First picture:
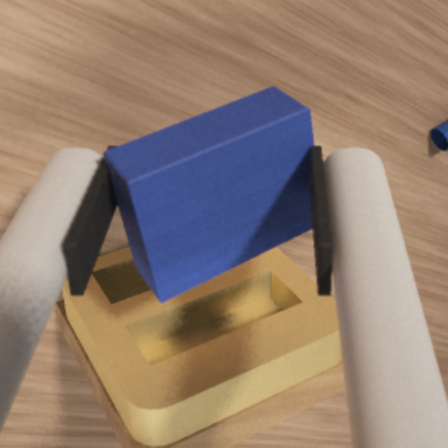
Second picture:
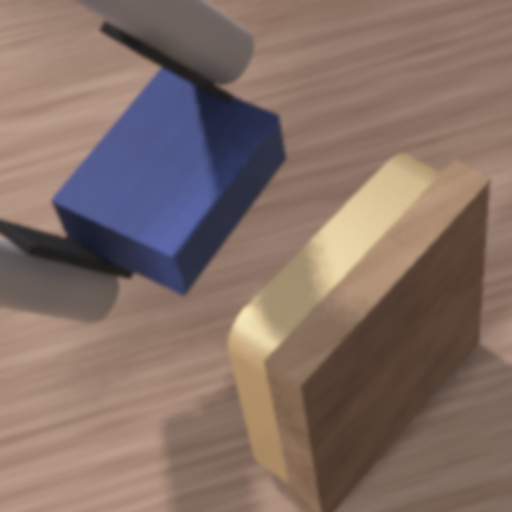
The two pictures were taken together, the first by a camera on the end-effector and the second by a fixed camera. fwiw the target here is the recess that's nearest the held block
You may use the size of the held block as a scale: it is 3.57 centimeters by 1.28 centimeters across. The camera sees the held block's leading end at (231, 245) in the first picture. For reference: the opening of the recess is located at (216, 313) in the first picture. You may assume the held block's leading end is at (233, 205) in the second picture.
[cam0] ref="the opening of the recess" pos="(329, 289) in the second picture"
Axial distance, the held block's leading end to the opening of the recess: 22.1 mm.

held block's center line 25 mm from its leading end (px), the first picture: (209, 138)
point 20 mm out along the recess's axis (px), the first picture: (212, 236)
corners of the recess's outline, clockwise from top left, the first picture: (125, 326), (271, 270), (303, 302), (150, 365)
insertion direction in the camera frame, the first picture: [0.00, 0.91, 0.42]
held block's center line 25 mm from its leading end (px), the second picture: (122, 156)
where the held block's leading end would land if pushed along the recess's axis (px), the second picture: (327, 264)
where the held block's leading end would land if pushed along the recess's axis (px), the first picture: (234, 333)
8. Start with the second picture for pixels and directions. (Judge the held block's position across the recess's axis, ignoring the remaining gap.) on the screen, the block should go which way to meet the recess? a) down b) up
a
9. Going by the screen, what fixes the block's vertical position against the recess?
Bring it lower
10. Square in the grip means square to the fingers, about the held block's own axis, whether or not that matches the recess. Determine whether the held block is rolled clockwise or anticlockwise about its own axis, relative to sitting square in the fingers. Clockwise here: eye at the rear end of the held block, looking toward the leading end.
anticlockwise
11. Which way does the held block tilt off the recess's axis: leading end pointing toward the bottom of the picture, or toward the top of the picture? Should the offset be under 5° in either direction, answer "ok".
up
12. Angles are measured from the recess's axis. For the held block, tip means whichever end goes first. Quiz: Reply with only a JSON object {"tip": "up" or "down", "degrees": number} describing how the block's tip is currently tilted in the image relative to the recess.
{"tip": "up", "degrees": 8}
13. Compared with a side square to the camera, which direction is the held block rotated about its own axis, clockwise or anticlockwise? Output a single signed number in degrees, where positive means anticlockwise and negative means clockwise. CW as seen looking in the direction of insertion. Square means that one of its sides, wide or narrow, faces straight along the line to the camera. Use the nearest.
29
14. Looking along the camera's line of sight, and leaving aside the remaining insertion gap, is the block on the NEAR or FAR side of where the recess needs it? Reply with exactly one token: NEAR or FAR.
NEAR
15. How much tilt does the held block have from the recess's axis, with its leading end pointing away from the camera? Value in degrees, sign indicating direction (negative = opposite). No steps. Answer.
4
